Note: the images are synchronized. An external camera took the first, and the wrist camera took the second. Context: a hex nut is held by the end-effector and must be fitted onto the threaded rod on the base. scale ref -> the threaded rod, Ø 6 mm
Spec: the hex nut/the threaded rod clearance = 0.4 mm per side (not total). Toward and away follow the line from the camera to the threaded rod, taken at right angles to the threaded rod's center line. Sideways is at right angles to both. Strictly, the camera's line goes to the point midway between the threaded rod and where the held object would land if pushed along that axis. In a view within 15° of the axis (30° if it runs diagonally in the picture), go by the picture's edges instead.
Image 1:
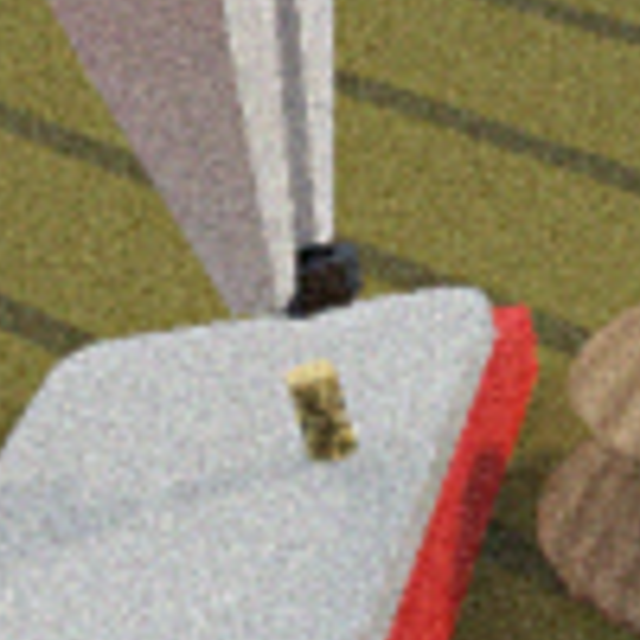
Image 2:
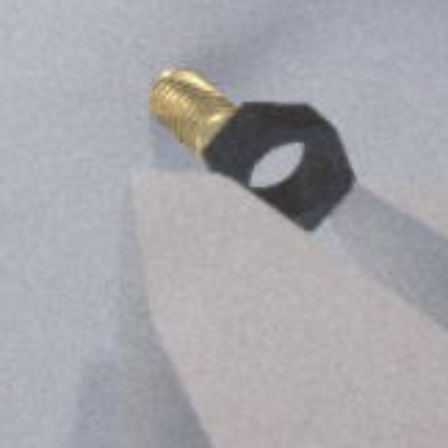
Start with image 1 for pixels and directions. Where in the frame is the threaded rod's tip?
(309, 370)

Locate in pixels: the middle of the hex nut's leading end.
(317, 303)

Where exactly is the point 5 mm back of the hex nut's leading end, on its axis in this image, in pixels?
(305, 258)

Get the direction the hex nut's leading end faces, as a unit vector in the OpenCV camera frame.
[0.19, 0.87, 0.46]

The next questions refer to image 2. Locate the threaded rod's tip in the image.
(227, 141)

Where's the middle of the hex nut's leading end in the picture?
(263, 152)

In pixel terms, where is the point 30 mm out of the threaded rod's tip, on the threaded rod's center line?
(439, 332)

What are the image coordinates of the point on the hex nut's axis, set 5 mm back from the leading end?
(290, 179)

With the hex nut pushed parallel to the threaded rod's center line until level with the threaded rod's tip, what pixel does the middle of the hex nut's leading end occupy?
(222, 115)

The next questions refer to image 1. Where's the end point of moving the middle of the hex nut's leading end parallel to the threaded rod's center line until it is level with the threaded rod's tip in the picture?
(333, 363)

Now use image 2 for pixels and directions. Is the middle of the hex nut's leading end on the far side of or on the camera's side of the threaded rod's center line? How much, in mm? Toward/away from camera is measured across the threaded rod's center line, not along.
camera's side, 2 mm
